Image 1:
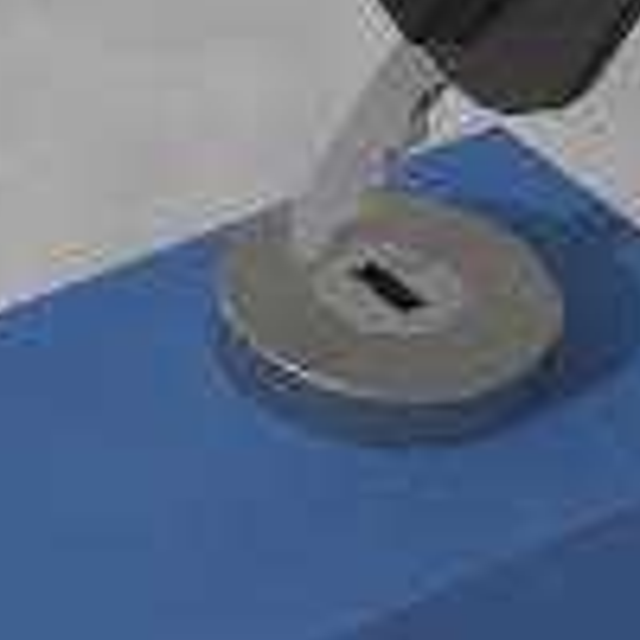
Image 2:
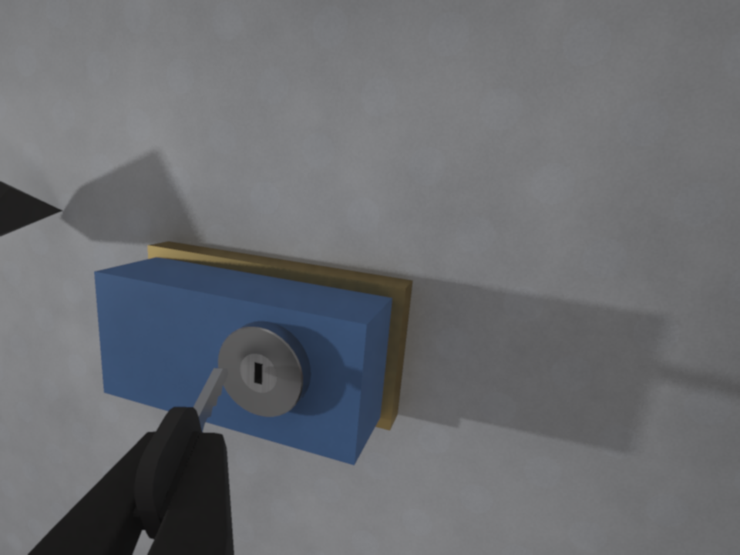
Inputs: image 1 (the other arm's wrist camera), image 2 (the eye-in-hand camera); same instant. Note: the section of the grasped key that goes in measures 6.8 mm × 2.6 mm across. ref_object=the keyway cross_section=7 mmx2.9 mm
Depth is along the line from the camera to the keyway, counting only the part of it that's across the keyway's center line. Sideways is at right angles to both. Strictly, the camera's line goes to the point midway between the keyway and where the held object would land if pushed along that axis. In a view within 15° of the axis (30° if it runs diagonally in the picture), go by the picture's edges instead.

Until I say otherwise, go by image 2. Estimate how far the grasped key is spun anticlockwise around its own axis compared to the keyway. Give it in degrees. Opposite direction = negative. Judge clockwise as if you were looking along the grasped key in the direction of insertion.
2

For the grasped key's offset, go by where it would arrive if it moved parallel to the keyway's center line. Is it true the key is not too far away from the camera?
No

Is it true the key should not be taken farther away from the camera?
Yes

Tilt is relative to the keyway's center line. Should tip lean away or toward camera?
toward

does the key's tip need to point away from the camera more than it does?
no

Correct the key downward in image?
Yes

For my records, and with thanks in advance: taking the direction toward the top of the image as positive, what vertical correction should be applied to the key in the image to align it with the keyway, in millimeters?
-7 mm

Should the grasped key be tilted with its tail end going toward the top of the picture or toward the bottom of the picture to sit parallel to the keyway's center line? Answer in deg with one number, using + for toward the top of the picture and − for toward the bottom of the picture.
21

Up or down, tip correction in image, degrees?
Down 21°
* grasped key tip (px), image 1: (308, 259)
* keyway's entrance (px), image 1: (389, 288)
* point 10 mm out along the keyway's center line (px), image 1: (403, 193)
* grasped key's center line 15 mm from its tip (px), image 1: (394, 126)
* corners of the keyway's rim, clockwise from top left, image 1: (349, 271), (375, 261), (428, 304), (402, 315)
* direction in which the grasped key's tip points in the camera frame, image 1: [-0.39, 0.74, 0.54]
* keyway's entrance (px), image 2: (258, 373)
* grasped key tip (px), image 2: (223, 370)
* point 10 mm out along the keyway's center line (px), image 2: (239, 388)
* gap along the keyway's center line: 5 mm
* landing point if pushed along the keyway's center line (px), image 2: (234, 363)
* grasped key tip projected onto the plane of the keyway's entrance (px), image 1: (300, 311)

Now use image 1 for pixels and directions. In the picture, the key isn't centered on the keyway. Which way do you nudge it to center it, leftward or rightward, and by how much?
Rightward, 7 mm
